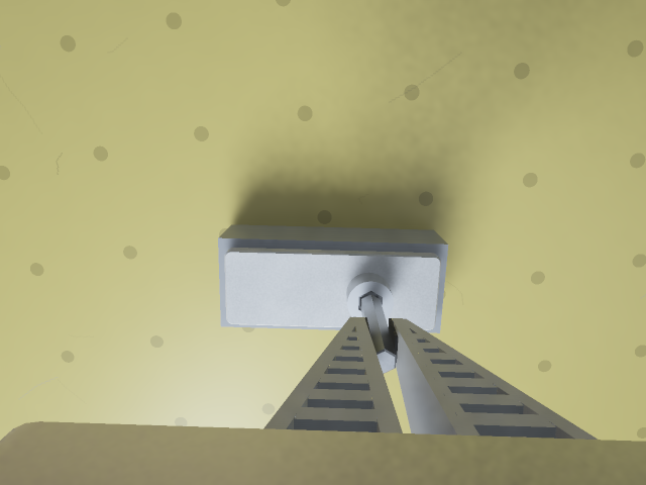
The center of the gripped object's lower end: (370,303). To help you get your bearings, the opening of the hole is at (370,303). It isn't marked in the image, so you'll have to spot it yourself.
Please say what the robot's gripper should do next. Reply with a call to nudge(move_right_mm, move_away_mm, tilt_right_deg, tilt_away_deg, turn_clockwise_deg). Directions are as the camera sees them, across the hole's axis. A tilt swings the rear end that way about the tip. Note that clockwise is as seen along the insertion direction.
nudge(0.1, 0.0, 0, 0, 0)
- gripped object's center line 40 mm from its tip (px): (383,360)
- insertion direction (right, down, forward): [0.02, -0.24, 0.97]
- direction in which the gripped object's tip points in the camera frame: [0.02, -0.24, 0.97]
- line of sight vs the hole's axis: 23°
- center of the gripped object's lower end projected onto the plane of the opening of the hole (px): (370,303)
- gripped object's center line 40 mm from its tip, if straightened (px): (383,360)
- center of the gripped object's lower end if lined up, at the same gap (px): (370,303)
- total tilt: 0°
